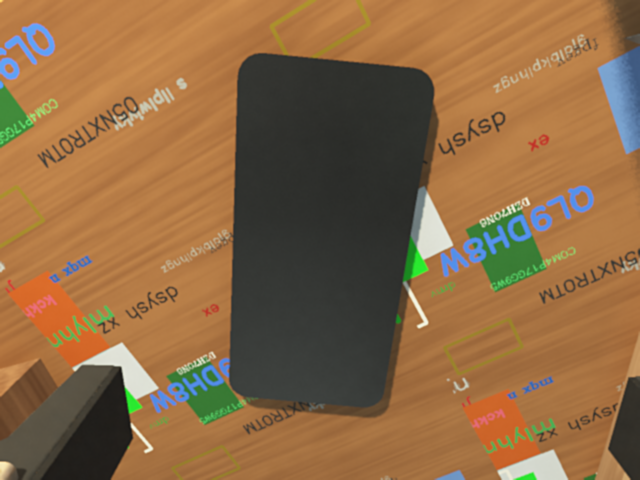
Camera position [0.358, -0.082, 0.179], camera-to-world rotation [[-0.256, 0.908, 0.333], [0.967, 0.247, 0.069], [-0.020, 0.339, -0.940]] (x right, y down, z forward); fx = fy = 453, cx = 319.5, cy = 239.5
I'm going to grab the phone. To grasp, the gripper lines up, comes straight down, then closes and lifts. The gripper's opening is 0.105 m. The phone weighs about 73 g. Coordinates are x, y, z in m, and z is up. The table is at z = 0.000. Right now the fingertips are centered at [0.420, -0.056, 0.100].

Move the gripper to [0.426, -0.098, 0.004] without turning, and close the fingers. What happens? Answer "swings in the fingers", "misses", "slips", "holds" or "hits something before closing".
hits something before closing
